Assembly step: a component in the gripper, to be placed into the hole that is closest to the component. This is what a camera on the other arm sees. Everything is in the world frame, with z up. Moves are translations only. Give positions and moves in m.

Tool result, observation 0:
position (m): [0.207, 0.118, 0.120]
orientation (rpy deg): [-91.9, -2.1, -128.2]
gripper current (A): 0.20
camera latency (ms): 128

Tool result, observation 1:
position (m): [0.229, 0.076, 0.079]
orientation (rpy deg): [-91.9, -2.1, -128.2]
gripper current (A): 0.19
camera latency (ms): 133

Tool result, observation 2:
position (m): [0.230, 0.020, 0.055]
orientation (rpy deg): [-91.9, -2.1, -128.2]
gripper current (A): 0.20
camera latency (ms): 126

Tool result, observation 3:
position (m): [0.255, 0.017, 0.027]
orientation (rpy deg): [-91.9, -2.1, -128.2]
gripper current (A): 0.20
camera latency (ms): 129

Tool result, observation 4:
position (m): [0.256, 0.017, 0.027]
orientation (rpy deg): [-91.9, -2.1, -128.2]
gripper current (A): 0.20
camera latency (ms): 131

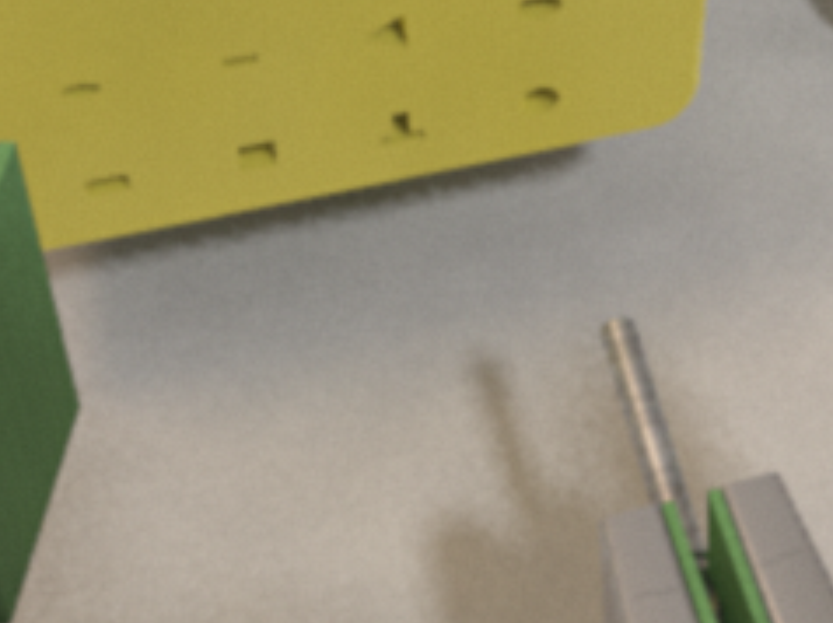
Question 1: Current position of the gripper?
[0.256, 0.017, 0.027]
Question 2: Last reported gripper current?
0.20 A
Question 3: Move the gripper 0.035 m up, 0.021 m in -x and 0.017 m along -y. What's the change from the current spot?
[-0.021, -0.017, 0.035]
